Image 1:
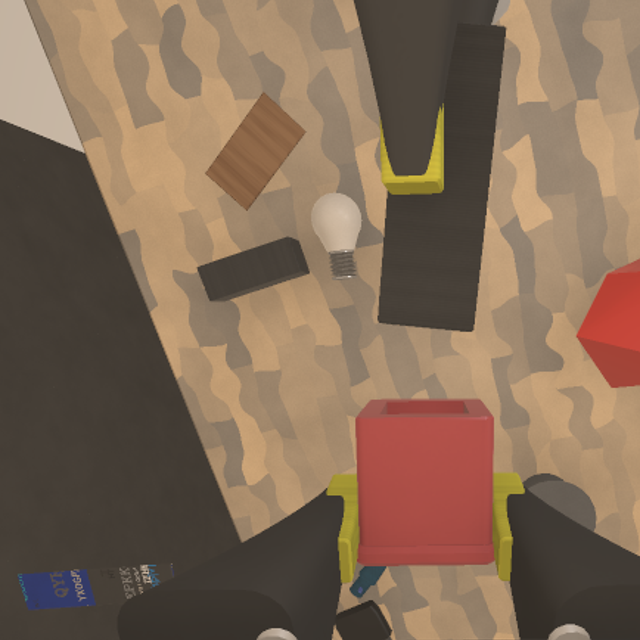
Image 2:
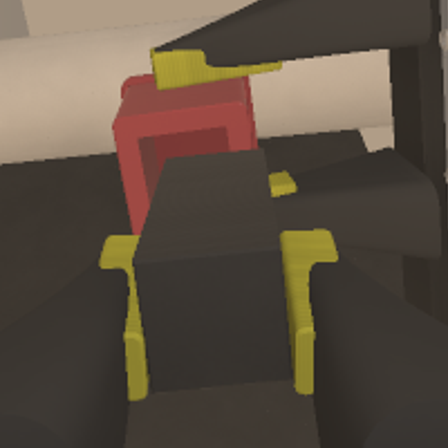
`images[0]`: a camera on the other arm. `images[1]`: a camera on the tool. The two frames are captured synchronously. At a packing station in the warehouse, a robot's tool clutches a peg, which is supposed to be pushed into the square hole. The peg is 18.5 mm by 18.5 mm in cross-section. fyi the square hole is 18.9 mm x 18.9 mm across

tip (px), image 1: (426, 327)
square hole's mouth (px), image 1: (425, 407)
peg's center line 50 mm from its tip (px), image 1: (451, 64)
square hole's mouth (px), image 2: (188, 173)
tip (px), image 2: (220, 199)
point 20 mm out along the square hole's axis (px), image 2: (185, 211)
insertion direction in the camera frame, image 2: [-0.04, -0.34, 0.94]
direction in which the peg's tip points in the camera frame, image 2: [-0.02, -0.24, 0.97]
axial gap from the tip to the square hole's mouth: 17.7 mm
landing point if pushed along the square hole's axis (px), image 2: (219, 166)
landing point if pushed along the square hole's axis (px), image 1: (427, 411)
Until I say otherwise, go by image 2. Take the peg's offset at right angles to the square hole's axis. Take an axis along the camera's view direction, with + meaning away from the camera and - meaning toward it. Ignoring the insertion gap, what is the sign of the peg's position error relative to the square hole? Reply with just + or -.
-
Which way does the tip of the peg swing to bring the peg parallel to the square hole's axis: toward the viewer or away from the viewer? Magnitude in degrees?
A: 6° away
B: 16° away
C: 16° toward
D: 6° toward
D
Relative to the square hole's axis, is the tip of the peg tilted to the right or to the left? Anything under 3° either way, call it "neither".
neither
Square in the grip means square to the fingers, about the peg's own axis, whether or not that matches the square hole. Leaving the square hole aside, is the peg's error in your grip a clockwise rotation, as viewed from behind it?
No
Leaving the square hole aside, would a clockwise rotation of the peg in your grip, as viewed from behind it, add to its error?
No
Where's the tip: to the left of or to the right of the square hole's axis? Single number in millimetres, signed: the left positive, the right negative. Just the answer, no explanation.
-6.5
